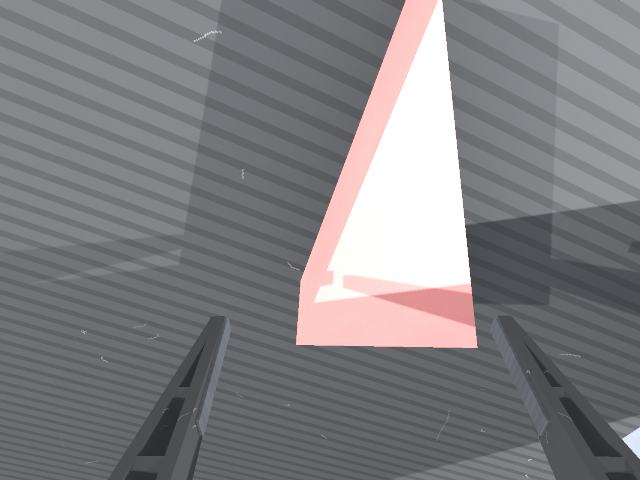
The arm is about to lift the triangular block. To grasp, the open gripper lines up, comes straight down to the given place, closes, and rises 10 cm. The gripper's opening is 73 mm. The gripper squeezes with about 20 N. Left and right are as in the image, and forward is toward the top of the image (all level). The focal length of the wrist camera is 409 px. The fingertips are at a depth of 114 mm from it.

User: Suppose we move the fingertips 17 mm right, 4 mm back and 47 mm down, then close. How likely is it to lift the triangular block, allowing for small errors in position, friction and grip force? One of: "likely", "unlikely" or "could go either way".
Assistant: likely

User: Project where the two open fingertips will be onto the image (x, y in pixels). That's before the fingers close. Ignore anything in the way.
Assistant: (298, 242) and (491, 241)

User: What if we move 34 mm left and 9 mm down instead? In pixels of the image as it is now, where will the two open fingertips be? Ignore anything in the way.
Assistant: (122, 301) and (367, 300)

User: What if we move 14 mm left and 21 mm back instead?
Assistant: (191, 372) and (428, 372)

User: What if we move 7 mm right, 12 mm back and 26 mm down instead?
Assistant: (267, 294) and (477, 294)

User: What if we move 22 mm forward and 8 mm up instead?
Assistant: (211, 278) and (526, 277)

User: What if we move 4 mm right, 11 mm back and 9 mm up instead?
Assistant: (244, 376) and (509, 376)

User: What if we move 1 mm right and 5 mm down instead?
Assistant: (234, 309) and (487, 309)

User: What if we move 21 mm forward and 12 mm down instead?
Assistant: (229, 238) and (494, 237)
